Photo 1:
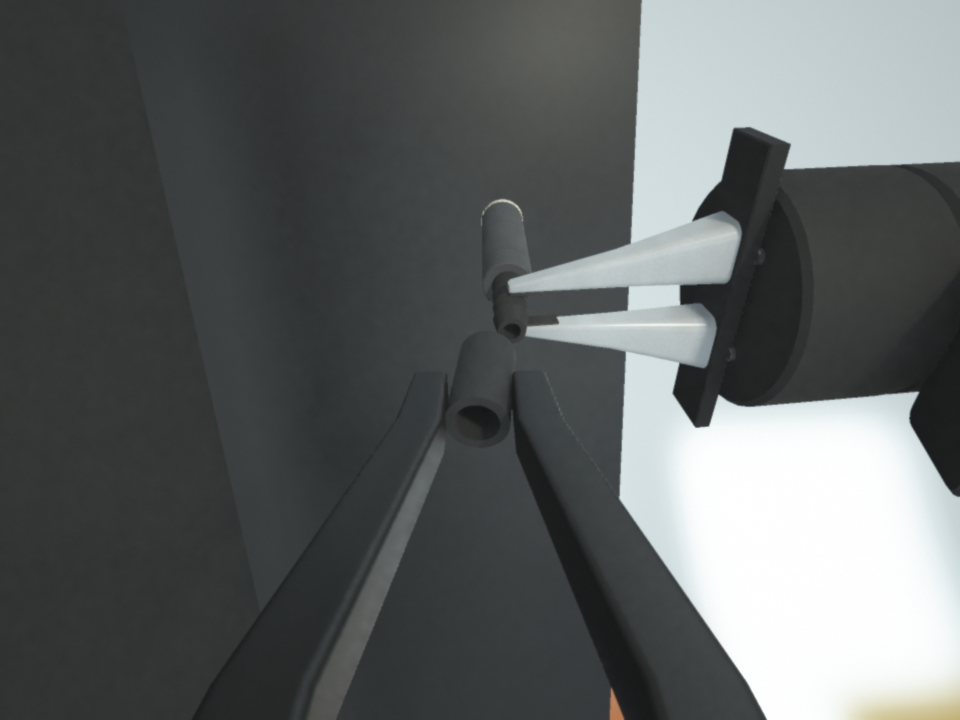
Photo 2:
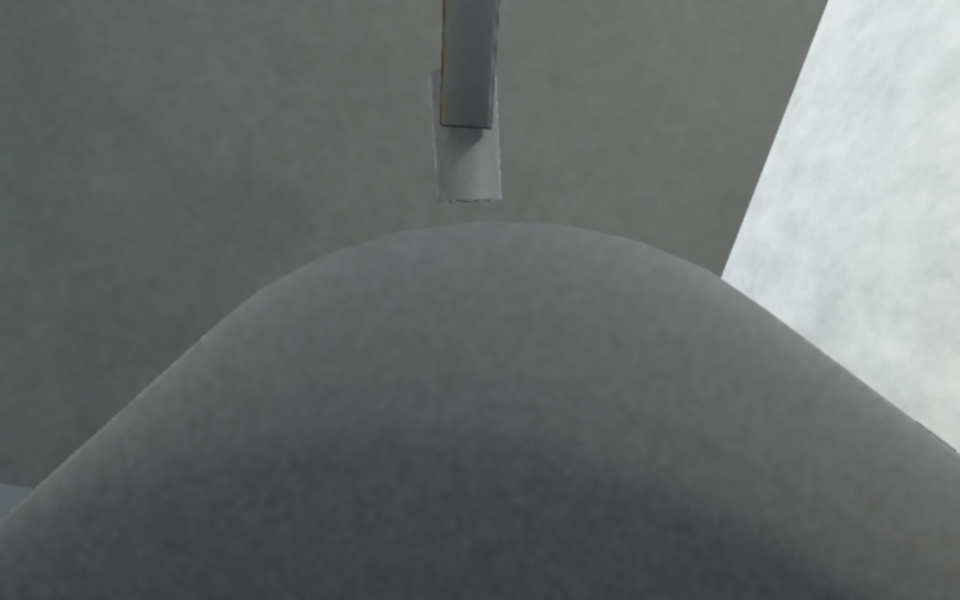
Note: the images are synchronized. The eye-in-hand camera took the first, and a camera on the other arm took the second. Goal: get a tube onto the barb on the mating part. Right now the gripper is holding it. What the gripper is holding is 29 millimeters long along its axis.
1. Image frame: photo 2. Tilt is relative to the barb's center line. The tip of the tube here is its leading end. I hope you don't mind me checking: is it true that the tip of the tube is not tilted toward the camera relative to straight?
No
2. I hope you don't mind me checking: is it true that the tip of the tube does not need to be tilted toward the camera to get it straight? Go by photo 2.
Yes
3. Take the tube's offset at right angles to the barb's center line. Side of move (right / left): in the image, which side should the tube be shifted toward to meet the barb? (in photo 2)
Right
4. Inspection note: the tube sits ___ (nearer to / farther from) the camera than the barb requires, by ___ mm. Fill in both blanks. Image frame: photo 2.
Farther from, 7 mm
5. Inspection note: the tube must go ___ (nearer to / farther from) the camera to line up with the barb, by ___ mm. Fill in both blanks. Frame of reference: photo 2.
Nearer to, 7 mm
